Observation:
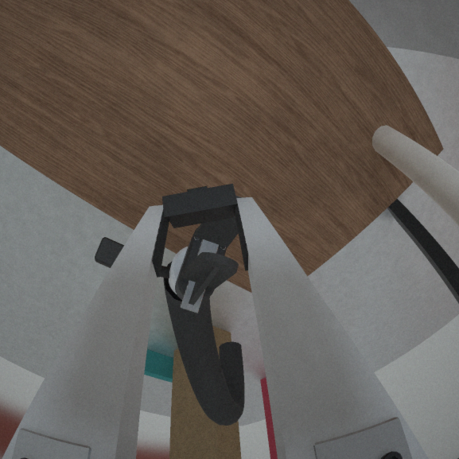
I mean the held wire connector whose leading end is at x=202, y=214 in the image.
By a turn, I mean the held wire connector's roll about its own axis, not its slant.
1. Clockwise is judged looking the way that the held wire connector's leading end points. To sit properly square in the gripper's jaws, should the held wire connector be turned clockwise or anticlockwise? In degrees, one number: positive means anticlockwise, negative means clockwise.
-6
